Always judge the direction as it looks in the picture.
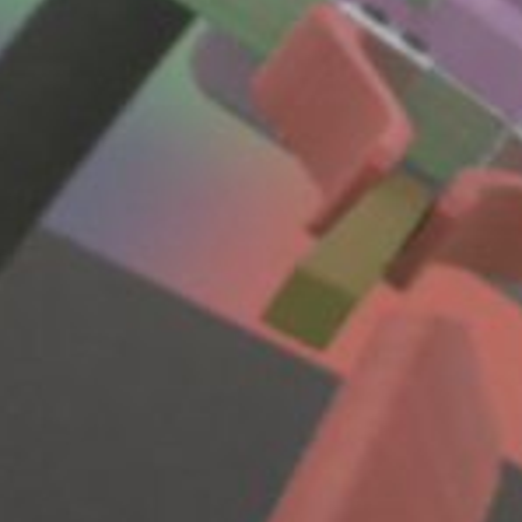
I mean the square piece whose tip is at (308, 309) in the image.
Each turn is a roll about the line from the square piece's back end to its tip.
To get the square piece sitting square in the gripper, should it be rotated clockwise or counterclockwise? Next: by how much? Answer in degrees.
clockwise, 4.6°
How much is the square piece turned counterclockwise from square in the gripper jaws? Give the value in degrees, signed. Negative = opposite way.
4.6
